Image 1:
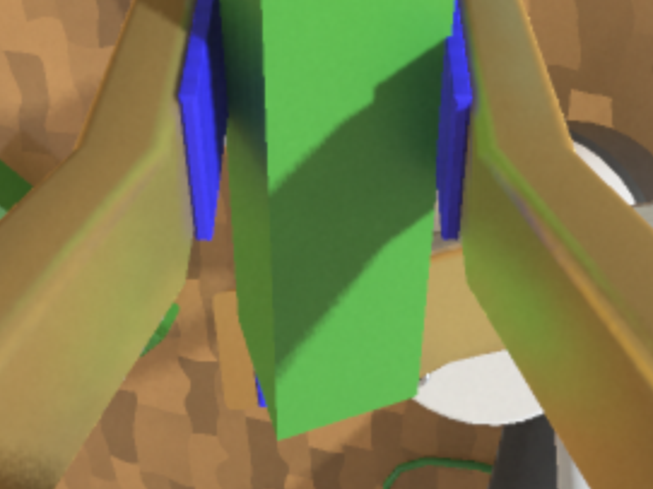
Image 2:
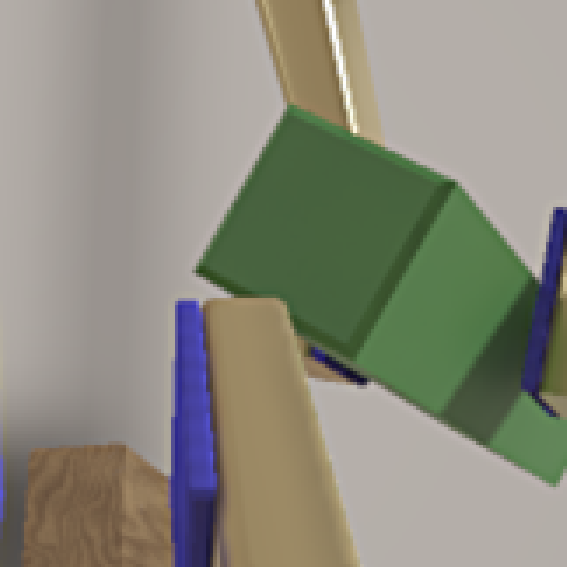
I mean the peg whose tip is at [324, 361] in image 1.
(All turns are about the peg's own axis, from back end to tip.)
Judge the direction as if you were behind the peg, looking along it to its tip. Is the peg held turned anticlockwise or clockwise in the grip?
anticlockwise

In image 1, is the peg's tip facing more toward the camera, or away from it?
away
